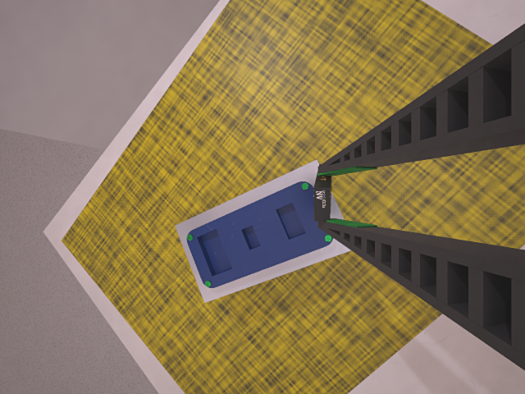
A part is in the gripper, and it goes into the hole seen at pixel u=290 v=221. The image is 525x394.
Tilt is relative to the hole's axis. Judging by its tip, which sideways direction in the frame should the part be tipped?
Left
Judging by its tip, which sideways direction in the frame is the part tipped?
Right
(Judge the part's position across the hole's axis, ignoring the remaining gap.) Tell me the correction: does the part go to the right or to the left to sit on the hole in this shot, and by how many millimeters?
To the left, 27.4 millimeters
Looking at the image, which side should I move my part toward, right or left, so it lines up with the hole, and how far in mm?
Left, 27.4 mm
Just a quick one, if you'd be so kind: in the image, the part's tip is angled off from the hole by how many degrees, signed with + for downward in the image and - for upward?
-22°
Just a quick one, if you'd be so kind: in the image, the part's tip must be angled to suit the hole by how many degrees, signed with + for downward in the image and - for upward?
+22°
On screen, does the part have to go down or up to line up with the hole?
Down
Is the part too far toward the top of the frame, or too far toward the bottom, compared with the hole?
Too far toward the top
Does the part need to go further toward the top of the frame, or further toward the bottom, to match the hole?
Further toward the bottom
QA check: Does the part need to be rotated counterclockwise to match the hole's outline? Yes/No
Yes
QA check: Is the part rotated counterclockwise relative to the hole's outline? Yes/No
No
